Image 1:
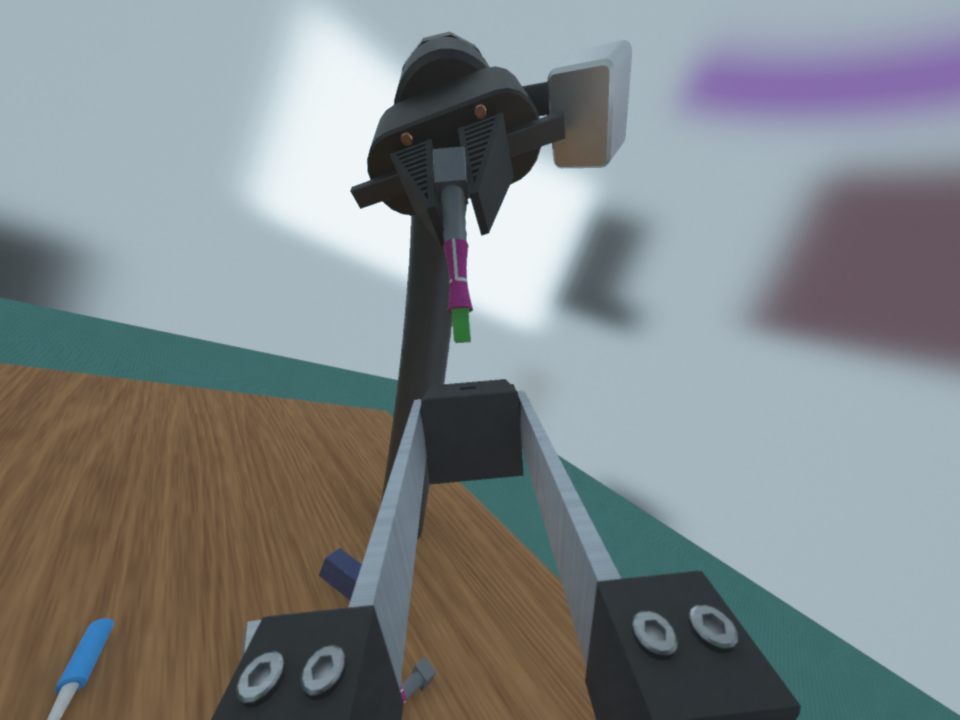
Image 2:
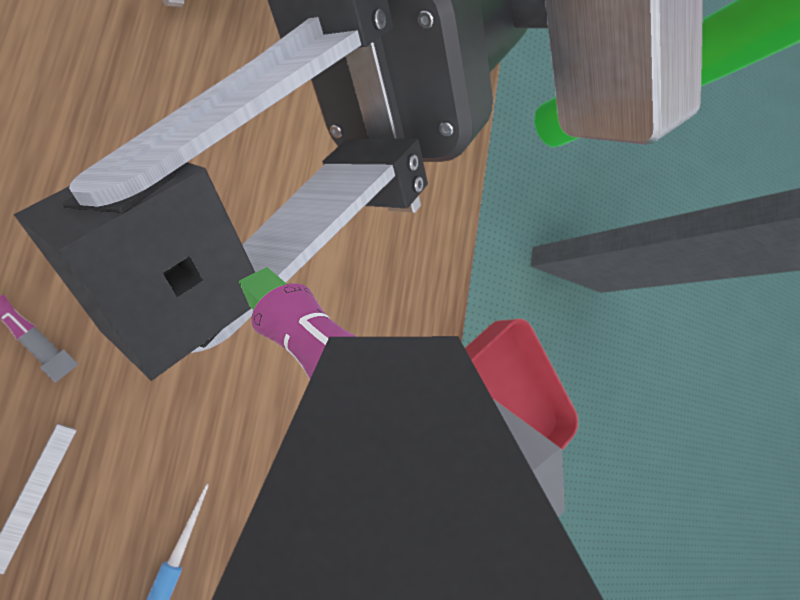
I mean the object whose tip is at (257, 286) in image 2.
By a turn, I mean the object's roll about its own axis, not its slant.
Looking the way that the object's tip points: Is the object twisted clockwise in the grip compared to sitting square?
No
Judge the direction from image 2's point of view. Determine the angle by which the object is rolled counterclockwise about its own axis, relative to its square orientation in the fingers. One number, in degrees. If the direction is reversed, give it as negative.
9
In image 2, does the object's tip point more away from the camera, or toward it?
Away
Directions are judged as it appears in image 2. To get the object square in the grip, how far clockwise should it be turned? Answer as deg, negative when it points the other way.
9
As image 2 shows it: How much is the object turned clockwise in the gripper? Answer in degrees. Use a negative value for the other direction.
-9
